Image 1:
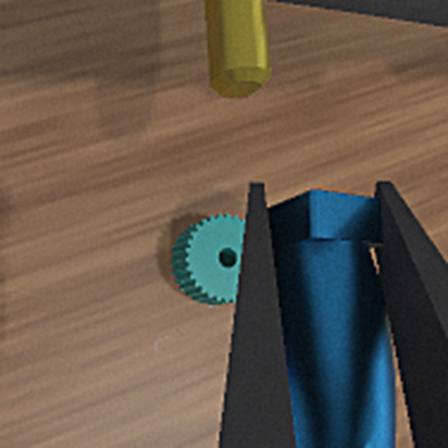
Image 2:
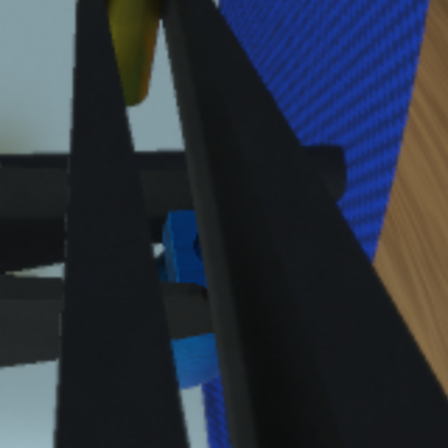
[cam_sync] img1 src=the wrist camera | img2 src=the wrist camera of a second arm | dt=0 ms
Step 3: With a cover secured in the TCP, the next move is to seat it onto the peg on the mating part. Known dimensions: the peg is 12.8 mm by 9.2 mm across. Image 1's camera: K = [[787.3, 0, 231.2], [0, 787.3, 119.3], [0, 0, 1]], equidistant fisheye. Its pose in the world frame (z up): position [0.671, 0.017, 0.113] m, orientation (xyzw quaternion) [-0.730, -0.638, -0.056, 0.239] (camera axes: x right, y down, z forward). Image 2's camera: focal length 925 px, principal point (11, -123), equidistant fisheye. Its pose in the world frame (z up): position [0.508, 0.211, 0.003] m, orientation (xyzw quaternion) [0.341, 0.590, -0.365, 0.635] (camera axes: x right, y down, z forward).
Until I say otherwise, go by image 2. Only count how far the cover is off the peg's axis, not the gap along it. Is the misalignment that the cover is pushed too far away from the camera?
No
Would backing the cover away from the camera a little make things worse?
No
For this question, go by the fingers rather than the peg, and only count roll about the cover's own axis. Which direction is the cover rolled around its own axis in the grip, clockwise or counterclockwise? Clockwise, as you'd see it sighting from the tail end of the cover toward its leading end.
Clockwise
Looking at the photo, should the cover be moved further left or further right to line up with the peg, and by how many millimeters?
Further left, 28 mm
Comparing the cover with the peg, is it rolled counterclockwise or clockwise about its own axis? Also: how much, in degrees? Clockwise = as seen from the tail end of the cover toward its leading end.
3 degrees clockwise
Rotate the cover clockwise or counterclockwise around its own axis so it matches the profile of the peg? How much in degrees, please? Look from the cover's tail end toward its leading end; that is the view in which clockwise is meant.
3 degrees counterclockwise
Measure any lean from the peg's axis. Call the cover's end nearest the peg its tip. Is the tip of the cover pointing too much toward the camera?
Yes
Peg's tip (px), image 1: (241, 90)
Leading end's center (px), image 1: (319, 205)
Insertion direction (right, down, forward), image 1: [-0.07, -0.95, 0.32]
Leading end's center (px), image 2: (226, 245)
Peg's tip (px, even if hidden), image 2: (115, 95)
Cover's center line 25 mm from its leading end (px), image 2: (205, 292)
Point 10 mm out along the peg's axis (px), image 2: (111, 124)
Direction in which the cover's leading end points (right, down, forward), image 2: [-0.01, -0.74, -0.67]
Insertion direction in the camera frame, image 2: [0.00, -0.79, -0.62]
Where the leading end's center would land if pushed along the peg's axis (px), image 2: (240, 206)
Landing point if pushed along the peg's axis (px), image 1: (311, 137)
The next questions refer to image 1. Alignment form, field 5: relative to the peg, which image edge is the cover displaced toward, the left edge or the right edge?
Right edge
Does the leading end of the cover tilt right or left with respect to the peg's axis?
Right
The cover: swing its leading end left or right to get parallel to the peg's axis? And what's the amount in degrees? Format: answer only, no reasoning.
4 degrees left
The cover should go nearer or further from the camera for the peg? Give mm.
Nearer, 32 mm.
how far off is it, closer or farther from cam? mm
farther, 32 mm
